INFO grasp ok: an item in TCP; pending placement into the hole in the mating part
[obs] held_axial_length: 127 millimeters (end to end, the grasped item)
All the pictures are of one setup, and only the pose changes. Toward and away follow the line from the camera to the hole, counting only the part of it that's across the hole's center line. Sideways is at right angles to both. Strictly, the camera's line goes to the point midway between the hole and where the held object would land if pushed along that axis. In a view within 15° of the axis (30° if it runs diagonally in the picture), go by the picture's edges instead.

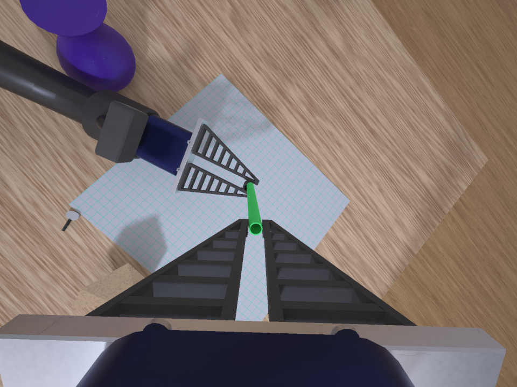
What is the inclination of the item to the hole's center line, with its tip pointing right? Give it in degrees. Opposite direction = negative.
-3.3
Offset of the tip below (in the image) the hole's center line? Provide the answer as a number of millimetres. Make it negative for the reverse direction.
-3.5
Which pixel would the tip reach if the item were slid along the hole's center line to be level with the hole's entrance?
(250, 184)
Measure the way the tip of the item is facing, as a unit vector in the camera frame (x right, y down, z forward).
[-0.06, -0.21, 0.98]

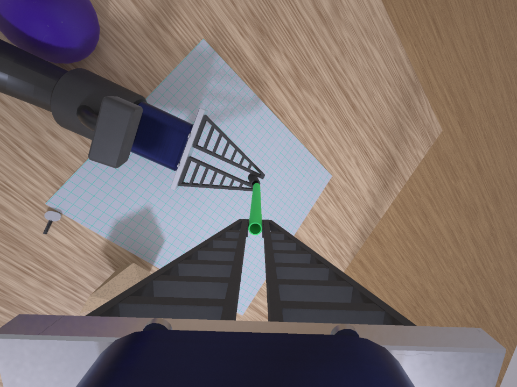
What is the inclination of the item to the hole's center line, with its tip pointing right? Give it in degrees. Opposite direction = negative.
+4.7
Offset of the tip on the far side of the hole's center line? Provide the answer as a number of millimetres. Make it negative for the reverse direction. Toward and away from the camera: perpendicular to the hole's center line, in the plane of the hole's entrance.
+0.1
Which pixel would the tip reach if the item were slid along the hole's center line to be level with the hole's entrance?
(255, 184)
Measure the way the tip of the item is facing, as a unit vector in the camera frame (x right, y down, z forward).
[0.00, -0.21, 0.98]
